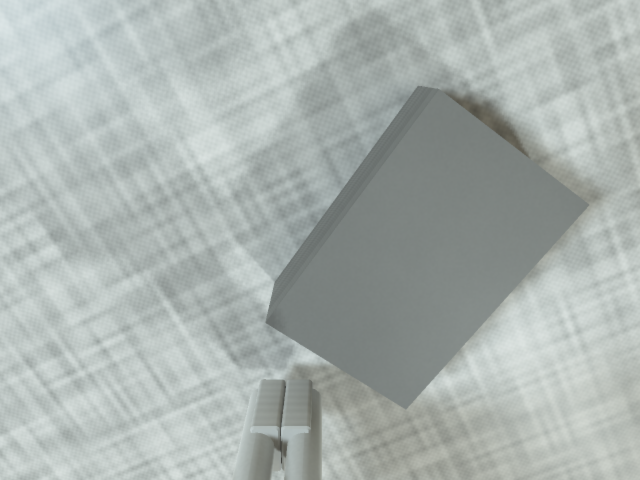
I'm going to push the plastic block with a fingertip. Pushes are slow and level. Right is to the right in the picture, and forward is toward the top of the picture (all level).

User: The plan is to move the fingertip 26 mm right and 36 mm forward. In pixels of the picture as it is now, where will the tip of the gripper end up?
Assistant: (383, 280)

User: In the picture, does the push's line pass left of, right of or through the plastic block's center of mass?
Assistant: Through it

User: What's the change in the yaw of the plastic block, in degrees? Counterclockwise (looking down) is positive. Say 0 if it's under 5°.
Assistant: 0

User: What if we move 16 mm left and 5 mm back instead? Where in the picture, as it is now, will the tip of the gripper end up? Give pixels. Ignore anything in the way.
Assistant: (230, 415)

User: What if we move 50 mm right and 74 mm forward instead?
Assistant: (493, 130)
